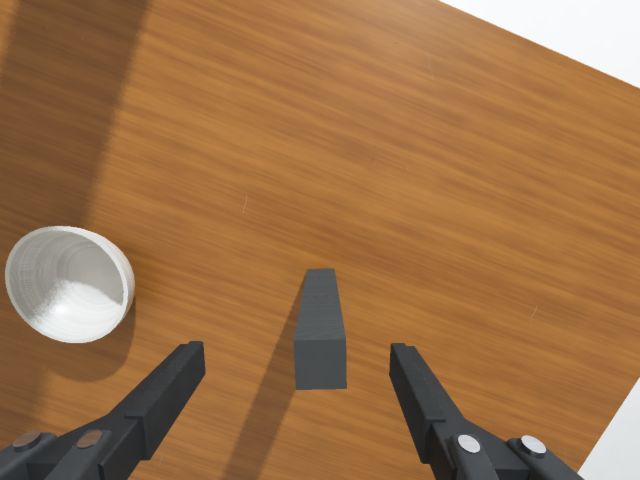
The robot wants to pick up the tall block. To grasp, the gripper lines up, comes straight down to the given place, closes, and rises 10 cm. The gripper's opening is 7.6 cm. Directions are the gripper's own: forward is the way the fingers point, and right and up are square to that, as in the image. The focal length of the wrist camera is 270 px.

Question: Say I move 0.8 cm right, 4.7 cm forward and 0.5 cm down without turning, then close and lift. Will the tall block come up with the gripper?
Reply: Yes
